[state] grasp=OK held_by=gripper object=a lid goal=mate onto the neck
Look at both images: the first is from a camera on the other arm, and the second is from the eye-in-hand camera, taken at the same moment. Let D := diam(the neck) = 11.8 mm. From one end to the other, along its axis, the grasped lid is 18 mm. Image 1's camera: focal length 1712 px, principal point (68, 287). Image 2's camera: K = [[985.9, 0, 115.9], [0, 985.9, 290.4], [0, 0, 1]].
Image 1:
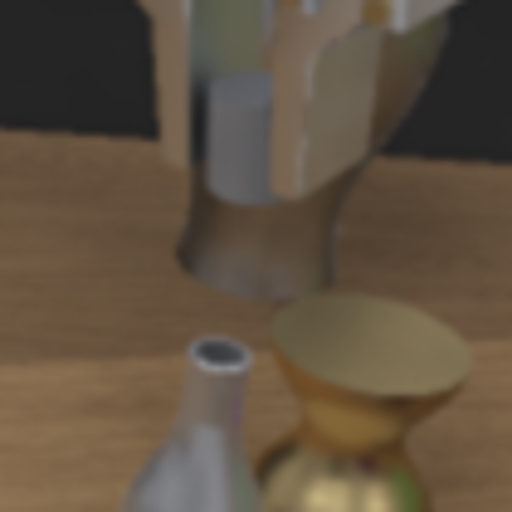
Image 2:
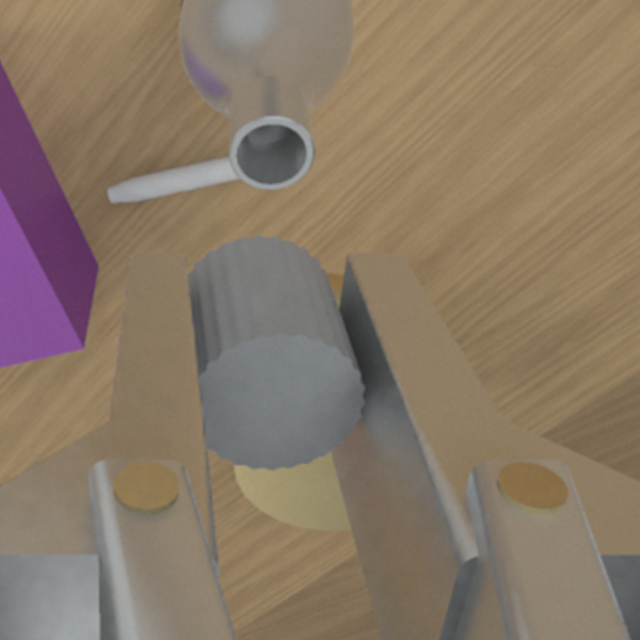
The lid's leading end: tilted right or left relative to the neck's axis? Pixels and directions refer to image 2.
Left

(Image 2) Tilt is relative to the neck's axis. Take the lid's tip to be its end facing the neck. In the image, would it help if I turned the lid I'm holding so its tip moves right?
Yes

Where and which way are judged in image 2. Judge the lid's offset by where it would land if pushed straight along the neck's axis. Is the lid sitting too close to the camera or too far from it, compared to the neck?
Too close

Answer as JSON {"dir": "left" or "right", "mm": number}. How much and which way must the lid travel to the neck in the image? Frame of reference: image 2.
{"dir": "right", "mm": 2.7}

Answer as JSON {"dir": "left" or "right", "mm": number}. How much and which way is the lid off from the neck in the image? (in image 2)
{"dir": "left", "mm": 2.7}

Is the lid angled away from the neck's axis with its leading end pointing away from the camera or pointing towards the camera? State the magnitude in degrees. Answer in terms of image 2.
5° away

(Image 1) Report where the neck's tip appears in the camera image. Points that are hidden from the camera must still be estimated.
(220, 353)

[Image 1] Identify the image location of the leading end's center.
(255, 184)

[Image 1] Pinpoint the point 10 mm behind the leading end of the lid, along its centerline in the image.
(256, 130)

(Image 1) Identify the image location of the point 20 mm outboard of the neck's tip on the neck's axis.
(236, 257)

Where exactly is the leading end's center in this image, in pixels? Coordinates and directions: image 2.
(254, 301)

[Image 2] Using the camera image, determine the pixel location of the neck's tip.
(271, 154)

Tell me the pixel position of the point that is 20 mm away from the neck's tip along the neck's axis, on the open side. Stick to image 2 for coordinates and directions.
(275, 238)

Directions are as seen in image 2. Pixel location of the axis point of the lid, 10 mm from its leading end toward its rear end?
(266, 356)

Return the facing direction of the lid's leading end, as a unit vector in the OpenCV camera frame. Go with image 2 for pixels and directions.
[0.00, -0.55, 0.84]

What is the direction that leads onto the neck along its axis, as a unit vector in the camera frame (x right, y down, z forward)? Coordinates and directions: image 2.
[0.10, -0.62, 0.78]

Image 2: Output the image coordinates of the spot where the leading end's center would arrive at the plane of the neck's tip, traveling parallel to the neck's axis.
(250, 134)

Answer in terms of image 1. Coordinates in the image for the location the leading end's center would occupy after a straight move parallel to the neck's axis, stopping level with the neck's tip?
(225, 365)
